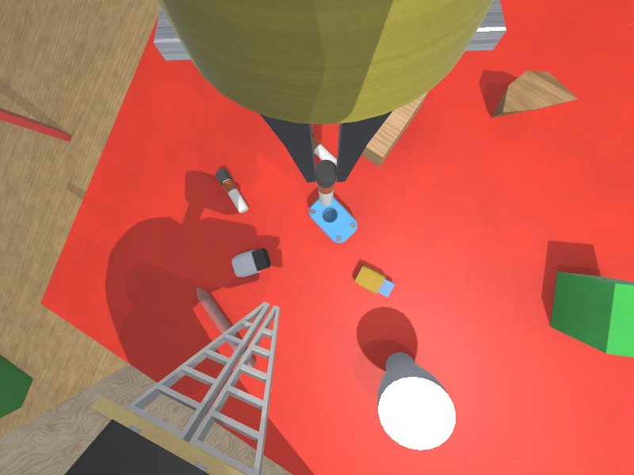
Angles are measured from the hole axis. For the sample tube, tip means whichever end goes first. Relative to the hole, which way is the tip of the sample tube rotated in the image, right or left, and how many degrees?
Left, 7 degrees
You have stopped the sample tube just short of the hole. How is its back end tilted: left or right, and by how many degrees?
Right, 7°
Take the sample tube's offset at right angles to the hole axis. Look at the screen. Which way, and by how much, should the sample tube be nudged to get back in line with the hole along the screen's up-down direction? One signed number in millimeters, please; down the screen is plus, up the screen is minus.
+9.2 mm
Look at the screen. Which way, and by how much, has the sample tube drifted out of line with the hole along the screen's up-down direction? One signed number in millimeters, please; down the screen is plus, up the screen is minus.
-9.2 mm
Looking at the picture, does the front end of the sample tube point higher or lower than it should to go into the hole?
lower
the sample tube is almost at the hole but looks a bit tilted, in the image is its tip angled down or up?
its tip is angled down.
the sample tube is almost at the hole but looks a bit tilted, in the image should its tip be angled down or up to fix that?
its tip should be angled up.
